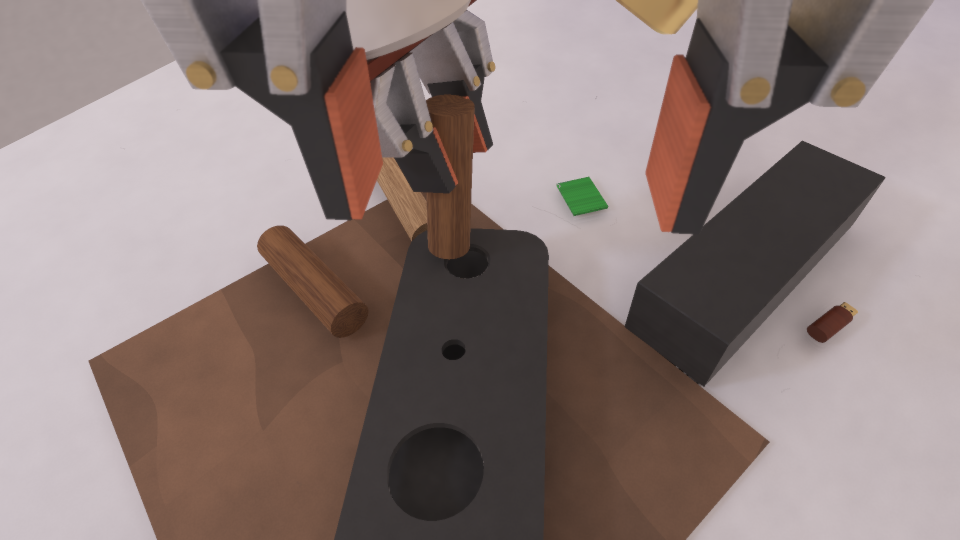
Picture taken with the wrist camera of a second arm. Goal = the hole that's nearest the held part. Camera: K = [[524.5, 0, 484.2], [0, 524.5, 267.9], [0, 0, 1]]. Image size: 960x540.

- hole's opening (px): (467, 260)
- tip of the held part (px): (448, 245)
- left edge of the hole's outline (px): (446, 263)
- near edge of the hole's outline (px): (469, 276)
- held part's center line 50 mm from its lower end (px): (448, 166)
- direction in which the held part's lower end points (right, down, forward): [-0.05, 0.75, 0.66]
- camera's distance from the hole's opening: 28.8 cm
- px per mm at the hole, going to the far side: 1.4
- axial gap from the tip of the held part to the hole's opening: 4 mm
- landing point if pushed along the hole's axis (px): (449, 251)
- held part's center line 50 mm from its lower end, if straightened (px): (439, 174)
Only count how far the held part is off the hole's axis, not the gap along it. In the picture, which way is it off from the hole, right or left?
left
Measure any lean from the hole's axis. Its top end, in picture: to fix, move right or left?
left
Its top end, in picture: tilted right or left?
right
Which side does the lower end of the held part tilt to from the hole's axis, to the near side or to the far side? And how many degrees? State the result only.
near side, 7°
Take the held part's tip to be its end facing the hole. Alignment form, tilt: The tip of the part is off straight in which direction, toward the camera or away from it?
The tip is off straight by 7° toward the camera.
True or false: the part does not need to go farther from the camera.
True
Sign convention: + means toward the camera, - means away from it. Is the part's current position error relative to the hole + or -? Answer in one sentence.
The error is -.
